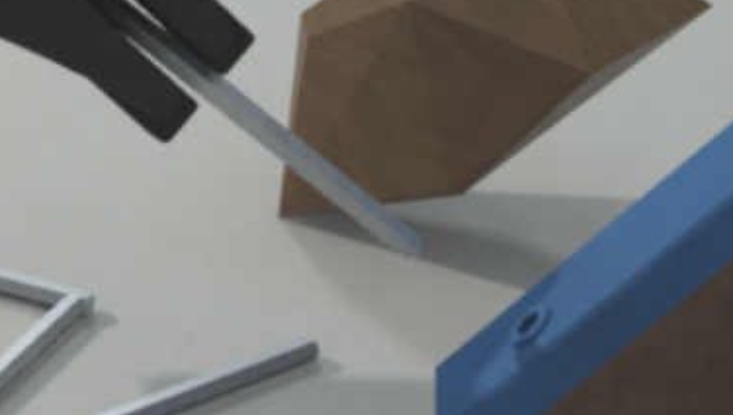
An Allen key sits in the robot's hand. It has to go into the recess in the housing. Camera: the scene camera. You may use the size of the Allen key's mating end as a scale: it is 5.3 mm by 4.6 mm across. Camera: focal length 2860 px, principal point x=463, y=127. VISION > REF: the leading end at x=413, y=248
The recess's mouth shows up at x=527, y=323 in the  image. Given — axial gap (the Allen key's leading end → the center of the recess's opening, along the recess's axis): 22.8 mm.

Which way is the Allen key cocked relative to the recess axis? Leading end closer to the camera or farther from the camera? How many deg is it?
farther, 9°
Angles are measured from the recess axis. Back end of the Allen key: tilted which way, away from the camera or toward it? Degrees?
Toward the camera, 9°
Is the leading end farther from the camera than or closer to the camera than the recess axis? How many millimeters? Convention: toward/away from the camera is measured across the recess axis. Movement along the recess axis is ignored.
farther, 6.6 mm
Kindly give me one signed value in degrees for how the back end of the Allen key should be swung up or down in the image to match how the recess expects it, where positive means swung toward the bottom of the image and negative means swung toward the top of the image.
-3°
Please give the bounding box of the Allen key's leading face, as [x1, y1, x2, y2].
[402, 236, 423, 260]
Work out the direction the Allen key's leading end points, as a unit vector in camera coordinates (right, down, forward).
[0.67, 0.56, 0.49]
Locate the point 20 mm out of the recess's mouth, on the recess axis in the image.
x=448, y=252
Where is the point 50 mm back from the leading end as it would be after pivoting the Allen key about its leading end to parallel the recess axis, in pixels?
x=206, y=63
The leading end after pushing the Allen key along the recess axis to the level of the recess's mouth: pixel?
x=503, y=328
